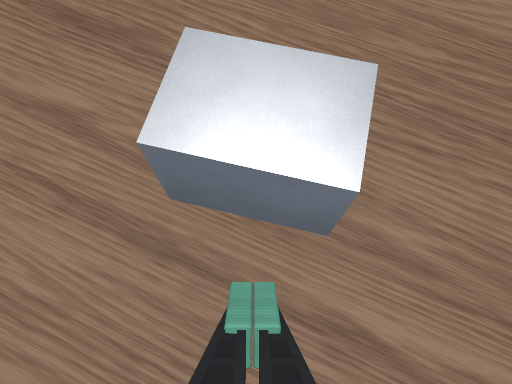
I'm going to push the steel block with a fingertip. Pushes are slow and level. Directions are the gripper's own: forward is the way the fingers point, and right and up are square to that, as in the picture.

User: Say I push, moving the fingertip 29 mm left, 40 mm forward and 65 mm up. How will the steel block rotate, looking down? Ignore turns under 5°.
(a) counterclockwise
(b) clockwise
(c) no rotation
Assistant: b

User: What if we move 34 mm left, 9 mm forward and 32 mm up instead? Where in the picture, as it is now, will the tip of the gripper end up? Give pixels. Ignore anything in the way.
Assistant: (147, 191)

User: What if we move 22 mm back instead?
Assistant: (252, 339)

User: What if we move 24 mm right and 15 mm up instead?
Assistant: (332, 251)

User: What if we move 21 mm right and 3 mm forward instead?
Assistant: (318, 294)
